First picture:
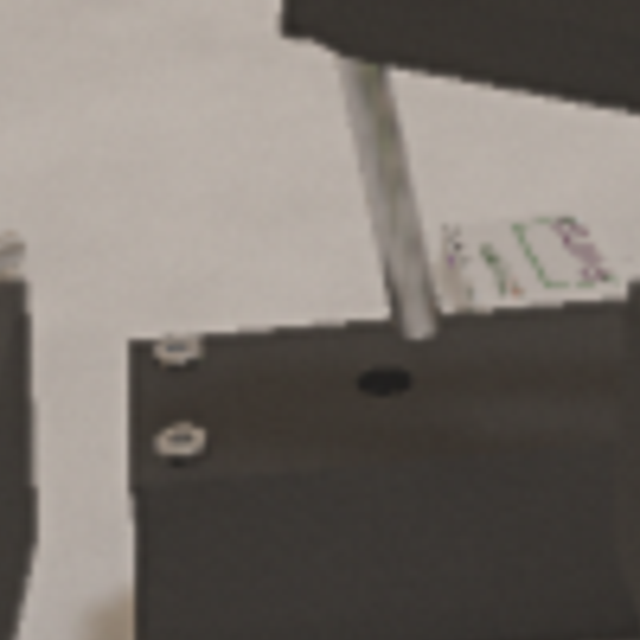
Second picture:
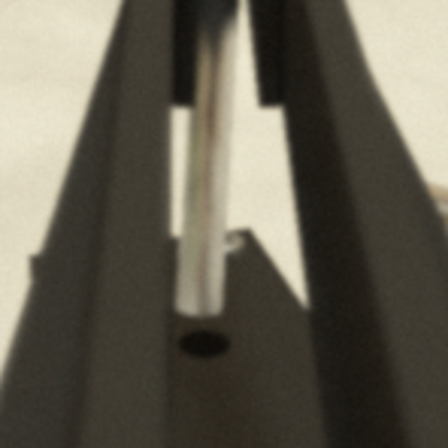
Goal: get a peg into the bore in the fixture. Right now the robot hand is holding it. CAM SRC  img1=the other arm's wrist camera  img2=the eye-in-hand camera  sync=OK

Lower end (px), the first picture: (419, 330)
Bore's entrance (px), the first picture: (384, 381)
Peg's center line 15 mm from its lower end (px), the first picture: (390, 196)
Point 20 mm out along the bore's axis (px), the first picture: (375, 208)
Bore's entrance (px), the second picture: (204, 343)
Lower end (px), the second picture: (198, 309)
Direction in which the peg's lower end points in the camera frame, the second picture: [-0.06, 1.00, 0.05]
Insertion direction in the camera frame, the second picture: [0.00, 0.98, 0.22]
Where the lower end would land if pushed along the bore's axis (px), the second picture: (198, 363)
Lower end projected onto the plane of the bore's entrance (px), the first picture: (421, 386)

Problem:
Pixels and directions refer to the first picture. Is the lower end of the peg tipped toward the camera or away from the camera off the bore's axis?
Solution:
Toward

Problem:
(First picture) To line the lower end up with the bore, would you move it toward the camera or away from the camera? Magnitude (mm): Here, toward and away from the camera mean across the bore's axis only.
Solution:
1.4 mm away

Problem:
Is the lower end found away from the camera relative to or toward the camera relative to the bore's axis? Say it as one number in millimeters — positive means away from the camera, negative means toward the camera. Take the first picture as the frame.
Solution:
-1.4

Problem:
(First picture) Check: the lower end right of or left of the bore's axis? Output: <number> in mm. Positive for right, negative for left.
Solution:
3.8

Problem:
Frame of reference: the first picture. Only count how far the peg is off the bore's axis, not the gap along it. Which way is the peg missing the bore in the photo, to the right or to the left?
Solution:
It's missing it to the right.

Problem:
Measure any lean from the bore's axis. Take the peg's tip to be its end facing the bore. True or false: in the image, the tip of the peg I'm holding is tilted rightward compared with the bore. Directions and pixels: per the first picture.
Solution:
True

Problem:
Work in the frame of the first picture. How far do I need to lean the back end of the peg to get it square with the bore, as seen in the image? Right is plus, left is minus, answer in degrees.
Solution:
8.7°

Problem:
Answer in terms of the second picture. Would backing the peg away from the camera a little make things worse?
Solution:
No

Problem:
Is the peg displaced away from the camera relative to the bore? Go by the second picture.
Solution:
No
